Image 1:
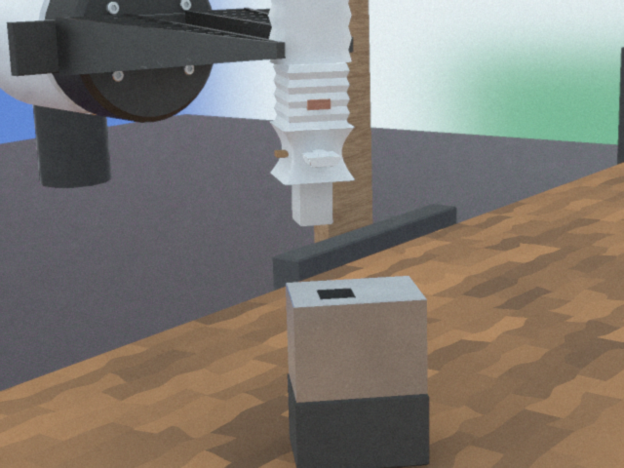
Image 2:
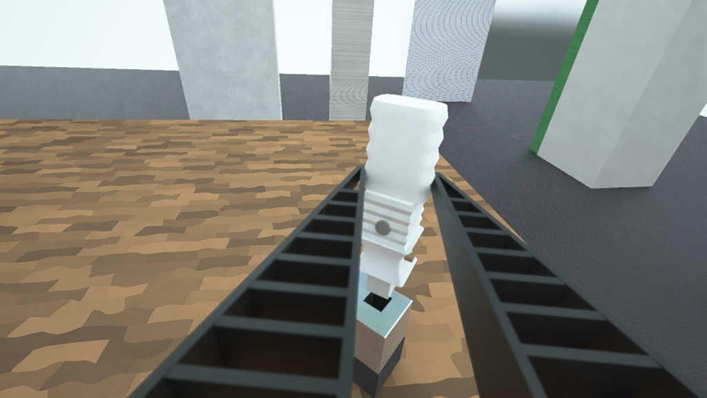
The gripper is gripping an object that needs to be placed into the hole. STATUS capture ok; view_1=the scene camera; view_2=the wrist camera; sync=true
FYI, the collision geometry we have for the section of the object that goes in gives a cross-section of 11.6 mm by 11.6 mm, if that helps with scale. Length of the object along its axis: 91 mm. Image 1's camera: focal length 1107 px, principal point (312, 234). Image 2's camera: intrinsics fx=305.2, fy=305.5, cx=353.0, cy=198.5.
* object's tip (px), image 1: (312, 221)
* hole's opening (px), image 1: (335, 293)
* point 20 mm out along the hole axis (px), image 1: (334, 237)
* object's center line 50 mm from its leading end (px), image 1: (310, 79)
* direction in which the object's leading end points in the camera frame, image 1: [0.01, 0.97, 0.26]
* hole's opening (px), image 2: (377, 299)
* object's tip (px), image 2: (381, 287)
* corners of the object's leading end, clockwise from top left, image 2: (376, 276), (395, 284), (387, 299), (366, 290)
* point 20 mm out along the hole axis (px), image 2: (381, 274)
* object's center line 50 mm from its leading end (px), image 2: (394, 201)
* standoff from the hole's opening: 23.8 mm
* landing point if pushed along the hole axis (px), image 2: (377, 317)
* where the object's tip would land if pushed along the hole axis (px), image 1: (314, 286)
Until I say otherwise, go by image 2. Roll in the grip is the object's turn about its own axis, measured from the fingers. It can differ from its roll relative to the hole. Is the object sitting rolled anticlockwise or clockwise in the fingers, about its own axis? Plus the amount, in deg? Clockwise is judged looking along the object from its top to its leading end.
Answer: clockwise, 24°
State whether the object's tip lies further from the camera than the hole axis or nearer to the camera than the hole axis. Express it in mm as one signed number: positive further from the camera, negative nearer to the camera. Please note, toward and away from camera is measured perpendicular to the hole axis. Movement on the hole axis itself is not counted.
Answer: -12.4
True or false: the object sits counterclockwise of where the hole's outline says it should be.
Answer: True.
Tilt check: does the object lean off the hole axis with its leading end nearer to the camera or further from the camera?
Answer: nearer
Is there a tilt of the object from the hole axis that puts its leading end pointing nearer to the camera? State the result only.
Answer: yes
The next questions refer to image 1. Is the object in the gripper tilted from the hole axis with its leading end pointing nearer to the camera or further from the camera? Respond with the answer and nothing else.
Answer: further
